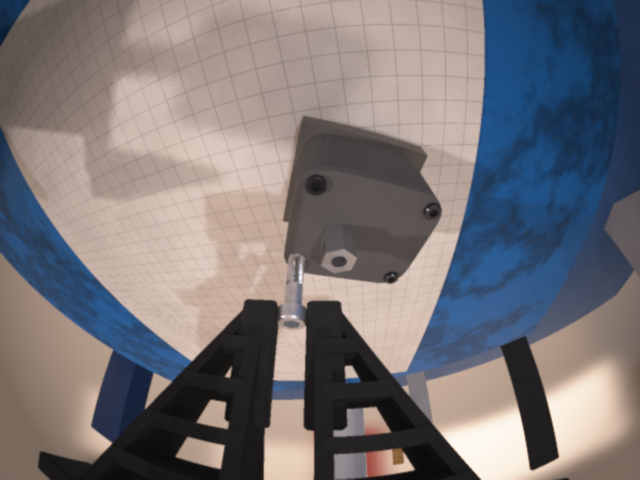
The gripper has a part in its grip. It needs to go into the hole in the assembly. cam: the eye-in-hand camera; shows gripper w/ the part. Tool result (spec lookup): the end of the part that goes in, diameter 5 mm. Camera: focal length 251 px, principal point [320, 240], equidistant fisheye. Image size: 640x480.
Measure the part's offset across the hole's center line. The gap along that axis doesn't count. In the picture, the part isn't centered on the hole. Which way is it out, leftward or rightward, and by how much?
Leftward, 13.2 mm
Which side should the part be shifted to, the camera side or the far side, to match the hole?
The far side, 2.6 mm.
